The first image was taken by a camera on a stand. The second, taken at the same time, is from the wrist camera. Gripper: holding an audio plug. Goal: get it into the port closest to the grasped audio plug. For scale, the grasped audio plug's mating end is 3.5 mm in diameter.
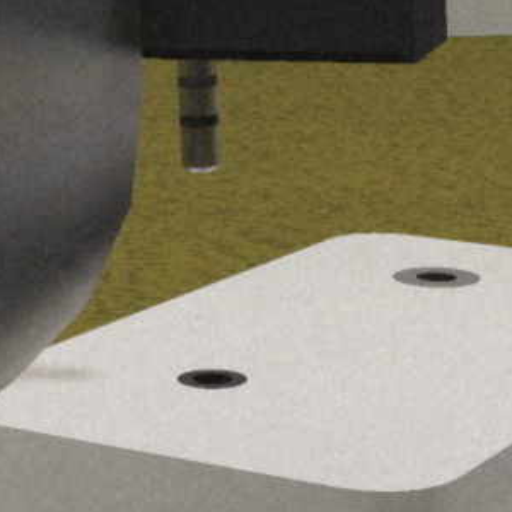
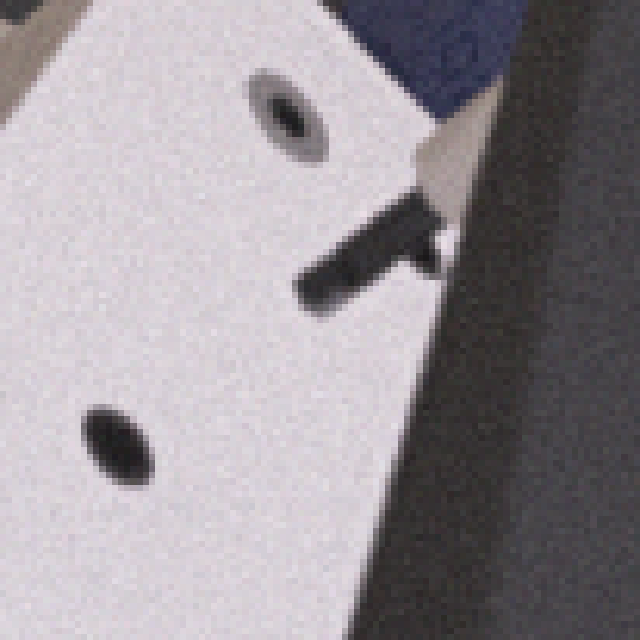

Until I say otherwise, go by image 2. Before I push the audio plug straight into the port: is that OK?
No. Tilt the audio plug's rear end 4° farther from the camera, pivoting on its tip. Move the audio plug 1.5 mm farther from the camera. Then slide it straight in.
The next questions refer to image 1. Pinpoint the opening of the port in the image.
(212, 379)
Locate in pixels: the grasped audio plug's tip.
(201, 169)
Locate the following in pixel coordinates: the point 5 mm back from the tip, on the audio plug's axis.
(198, 114)
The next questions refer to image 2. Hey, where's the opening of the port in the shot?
(118, 447)
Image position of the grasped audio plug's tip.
(308, 300)
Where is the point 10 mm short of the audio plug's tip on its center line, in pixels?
(413, 219)
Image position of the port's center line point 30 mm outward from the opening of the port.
(435, 206)
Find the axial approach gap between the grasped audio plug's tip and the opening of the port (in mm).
19.4 mm
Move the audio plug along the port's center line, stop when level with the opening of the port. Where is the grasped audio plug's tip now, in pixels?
(106, 453)
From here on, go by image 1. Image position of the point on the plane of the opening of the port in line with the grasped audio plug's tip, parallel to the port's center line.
(198, 381)
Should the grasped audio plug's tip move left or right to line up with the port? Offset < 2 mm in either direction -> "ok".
ok
